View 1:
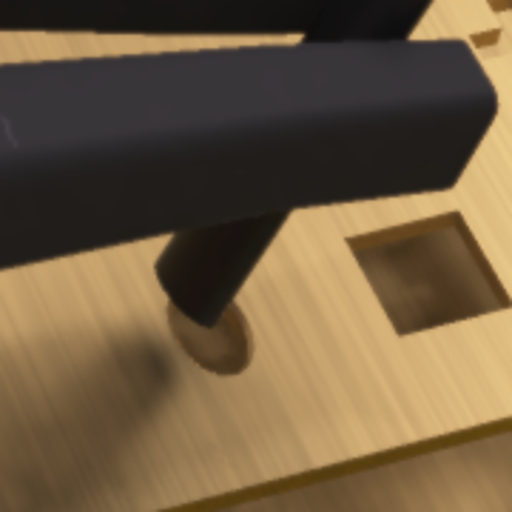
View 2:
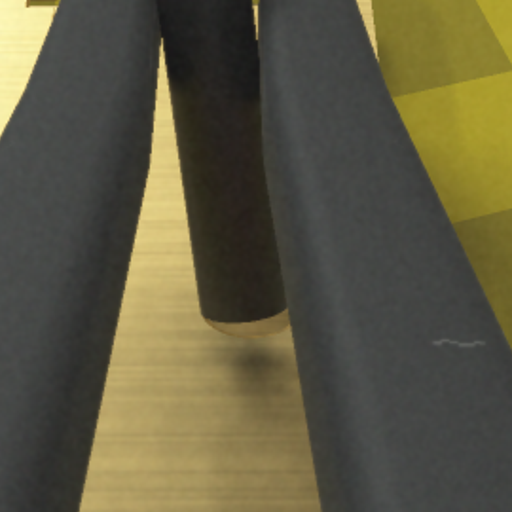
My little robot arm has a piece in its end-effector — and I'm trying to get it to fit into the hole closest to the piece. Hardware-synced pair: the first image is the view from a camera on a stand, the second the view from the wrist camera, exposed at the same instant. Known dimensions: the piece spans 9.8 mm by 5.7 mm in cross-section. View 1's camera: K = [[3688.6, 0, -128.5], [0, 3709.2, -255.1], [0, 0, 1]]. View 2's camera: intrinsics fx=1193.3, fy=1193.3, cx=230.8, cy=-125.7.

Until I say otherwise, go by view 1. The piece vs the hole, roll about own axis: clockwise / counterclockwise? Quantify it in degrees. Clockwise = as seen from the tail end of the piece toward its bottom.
0 degrees
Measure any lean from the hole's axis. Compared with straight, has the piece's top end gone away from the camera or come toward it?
Away
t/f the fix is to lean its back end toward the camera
true
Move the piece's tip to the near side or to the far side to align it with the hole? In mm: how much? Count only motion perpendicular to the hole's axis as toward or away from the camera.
Far side, 0.8 mm
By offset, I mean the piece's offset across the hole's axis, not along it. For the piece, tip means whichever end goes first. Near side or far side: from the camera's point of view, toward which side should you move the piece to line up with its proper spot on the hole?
Far side
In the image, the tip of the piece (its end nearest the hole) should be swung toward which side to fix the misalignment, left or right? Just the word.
right
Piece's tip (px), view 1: (185,293)
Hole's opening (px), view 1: (210,328)
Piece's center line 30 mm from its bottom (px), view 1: (347,49)
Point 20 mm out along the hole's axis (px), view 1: (236,193)
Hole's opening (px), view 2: (251,306)
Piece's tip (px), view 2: (244,306)
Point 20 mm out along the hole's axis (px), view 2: (253,209)
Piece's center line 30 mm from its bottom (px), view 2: (210,50)
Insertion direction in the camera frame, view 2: [0.00, 0.74, 0.68]
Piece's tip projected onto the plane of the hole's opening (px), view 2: (244,330)
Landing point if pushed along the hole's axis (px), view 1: (179,328)
